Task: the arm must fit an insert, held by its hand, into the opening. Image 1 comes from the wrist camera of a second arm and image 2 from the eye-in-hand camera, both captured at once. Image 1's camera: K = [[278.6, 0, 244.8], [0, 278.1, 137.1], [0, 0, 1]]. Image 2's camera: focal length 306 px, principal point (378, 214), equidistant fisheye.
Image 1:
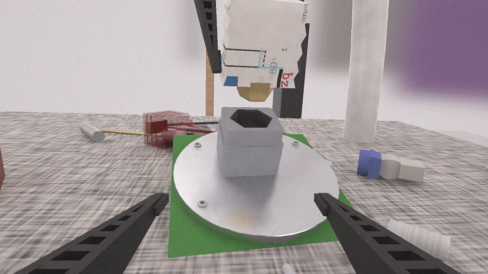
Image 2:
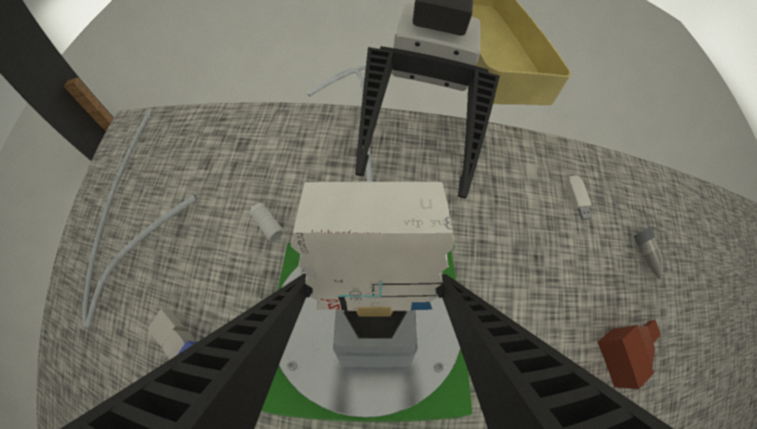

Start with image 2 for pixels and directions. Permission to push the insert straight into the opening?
Yes. It's lined up and straight, so push it straight in.
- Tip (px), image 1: (254, 96)
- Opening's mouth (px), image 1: (251, 118)
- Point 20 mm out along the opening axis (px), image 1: (254, 94)
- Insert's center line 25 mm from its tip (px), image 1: (258, 62)
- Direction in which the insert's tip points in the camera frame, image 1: [-0.10, 0.85, 0.52]
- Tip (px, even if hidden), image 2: (374, 298)
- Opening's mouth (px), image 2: (375, 312)
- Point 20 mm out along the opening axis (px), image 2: (374, 296)
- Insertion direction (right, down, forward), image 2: [0.00, 0.66, 0.75]
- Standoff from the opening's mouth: 18 mm
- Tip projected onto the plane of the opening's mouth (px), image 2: (375, 312)
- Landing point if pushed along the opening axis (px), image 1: (251, 118)
